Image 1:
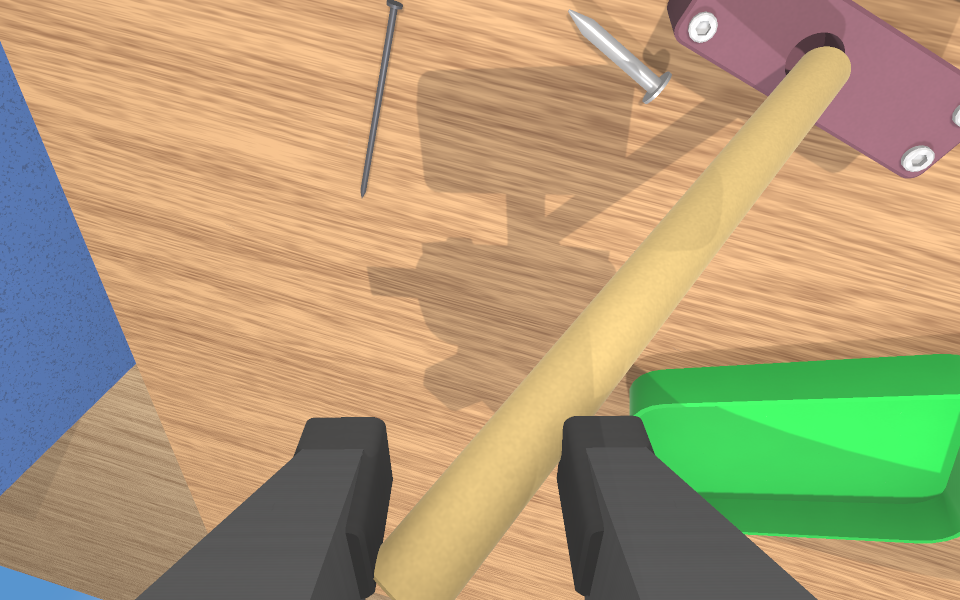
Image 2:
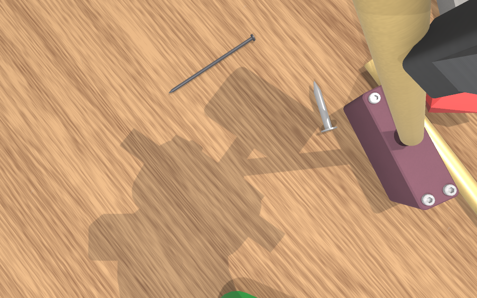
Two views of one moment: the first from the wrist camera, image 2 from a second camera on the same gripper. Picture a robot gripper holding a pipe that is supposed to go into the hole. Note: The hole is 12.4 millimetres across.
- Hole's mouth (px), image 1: [814, 61]
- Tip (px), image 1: [822, 71]
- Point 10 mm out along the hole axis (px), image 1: [826, 72]
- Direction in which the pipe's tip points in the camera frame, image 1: [0.65, -0.65, 0.40]
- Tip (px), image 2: [411, 135]
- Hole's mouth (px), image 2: [404, 135]
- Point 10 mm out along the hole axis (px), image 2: [415, 133]
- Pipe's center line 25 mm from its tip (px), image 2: [409, 125]
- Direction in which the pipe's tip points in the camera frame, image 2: [0.58, 0.16, 0.80]
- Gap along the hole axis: 6 mm
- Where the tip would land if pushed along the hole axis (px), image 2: [404, 137]
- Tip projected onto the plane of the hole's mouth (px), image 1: [815, 64]
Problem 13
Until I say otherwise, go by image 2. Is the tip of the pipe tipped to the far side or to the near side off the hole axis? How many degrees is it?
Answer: 30° to the far side
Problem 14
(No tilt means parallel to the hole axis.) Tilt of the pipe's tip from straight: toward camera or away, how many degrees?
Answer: Away, 30°
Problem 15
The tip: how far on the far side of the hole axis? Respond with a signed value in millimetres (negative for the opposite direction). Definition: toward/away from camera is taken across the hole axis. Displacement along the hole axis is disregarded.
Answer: 0
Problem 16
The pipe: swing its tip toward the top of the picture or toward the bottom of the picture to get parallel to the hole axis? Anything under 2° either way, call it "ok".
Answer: Up
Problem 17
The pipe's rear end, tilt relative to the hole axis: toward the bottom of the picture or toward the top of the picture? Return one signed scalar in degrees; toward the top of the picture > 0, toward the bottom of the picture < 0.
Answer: +12
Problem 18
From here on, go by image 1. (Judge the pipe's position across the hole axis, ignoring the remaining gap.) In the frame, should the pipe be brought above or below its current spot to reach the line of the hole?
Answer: Above
